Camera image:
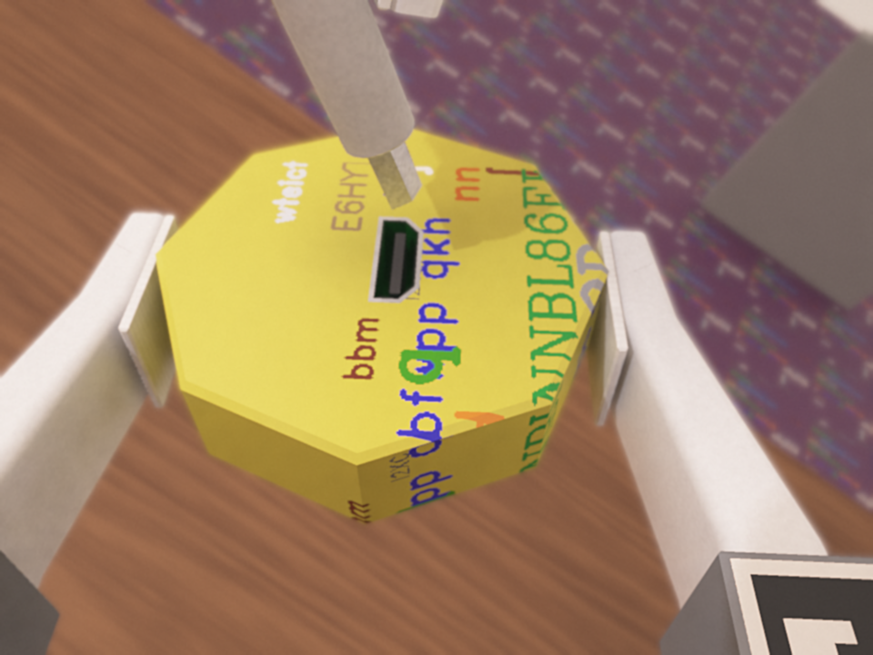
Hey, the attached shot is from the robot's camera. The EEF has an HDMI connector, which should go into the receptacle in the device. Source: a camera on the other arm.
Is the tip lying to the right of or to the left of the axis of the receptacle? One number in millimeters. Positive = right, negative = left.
+0.4
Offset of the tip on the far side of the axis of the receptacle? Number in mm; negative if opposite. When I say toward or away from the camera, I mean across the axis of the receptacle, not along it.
+4.4
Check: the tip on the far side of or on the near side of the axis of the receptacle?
far side
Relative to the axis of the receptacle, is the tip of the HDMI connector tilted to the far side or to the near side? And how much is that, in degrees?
1.3 degrees to the near side
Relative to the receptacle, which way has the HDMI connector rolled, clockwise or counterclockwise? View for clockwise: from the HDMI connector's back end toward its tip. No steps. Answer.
counterclockwise
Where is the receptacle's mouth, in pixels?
[397, 258]
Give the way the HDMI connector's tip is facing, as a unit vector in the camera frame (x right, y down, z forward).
[0.30, 0.61, 0.74]
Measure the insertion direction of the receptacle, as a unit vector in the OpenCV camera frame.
[-0.01, 0.63, 0.77]
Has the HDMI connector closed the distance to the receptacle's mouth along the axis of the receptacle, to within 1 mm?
no
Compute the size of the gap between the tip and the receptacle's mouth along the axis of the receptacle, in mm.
11.1
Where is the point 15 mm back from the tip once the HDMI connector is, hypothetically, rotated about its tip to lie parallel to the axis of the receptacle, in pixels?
[394, 64]
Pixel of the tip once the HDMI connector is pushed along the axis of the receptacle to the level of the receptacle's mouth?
[400, 234]
